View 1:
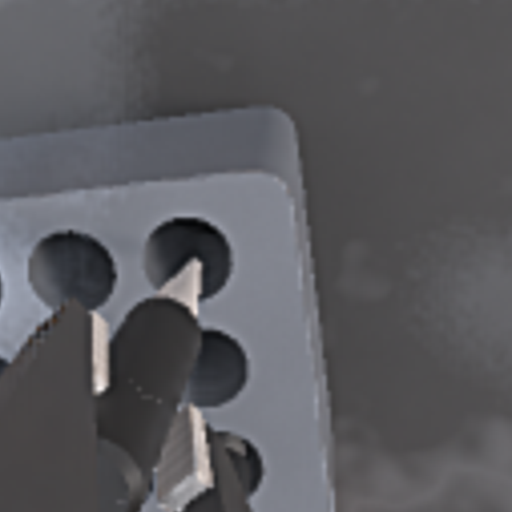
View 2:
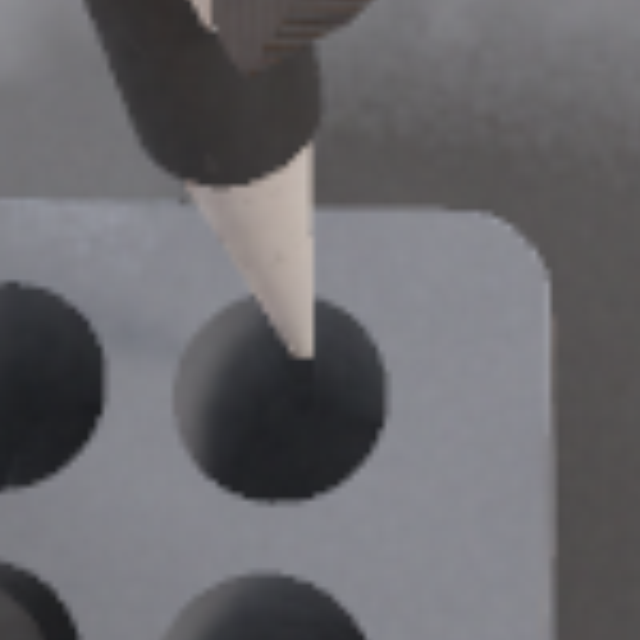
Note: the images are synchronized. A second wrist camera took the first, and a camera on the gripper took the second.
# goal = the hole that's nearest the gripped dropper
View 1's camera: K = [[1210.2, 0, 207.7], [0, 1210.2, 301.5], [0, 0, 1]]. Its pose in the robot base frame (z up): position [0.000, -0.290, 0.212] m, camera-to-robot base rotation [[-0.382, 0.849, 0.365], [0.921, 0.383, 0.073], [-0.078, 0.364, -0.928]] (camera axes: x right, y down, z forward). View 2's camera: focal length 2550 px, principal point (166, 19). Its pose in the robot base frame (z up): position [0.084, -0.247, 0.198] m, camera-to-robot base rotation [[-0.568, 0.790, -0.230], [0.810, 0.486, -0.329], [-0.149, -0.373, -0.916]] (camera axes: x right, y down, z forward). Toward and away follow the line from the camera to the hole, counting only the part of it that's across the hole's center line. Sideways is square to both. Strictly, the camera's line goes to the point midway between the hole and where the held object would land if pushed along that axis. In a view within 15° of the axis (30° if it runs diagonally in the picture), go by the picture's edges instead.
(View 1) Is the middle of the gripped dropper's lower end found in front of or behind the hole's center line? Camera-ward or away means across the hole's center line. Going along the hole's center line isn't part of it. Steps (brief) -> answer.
View 1: leading end at (195, 265), hole at (187, 260)
View 2: leading end at (302, 346), hole at (279, 395)
Let g be the gap along the axis, d the offset away from view 1's camera, and s the offset to the right in view 1
s ≈ 1.3 mm
In view 1 it looks 0.4 mm out along the axis: 0.34 g + 0.94 d - 0.01 s = 0.4
In view 2 it looks 2.1 mm out along the axis: 0.26 g - 0.62 d - 0.74 s = 2.1
Solving: g = 6.9 mm, d = -2.1 mm
=> In front

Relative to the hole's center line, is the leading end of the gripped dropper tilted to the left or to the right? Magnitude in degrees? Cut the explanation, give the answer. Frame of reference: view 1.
Right, 3°

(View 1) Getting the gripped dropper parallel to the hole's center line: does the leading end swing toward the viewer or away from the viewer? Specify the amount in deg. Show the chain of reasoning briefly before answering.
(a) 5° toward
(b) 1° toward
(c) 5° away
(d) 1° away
If it were straight, the gripped dropper would be seen about 20° from end-on
It's seen about 15° from end-on
Its rear end leans 20 - 15 = 5° toward the viewer, so its leading end points away from the viewer
=> a

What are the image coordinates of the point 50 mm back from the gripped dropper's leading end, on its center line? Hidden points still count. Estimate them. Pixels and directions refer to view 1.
(138, 382)

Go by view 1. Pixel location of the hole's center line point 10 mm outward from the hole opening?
(180, 283)

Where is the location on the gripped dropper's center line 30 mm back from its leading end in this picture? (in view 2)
(236, 131)

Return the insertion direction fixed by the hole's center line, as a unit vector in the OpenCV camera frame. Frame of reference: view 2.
[0.15, 0.37, 0.92]

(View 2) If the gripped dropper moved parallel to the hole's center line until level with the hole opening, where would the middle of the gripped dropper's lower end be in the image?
(313, 374)

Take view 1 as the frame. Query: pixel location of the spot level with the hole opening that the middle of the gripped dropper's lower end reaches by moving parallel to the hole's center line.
(199, 249)
